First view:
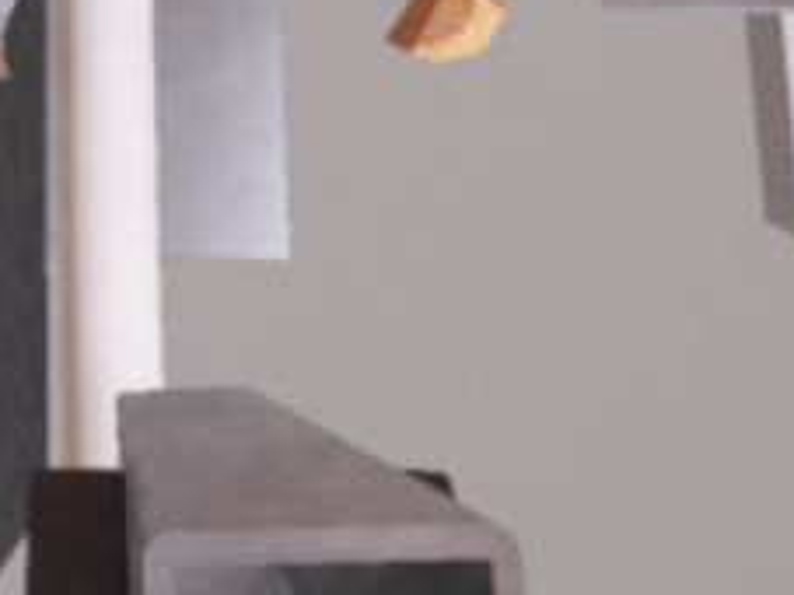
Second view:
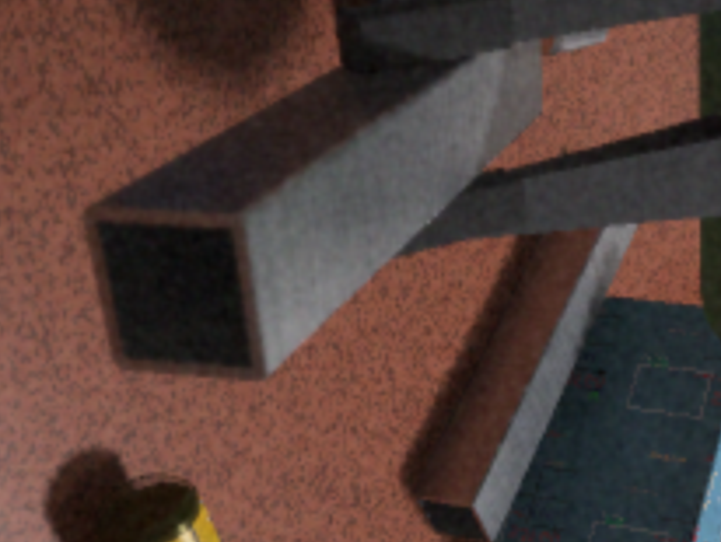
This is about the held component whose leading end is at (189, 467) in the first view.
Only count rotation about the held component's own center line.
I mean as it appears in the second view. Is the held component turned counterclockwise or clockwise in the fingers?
Clockwise
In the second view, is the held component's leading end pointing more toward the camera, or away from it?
Toward
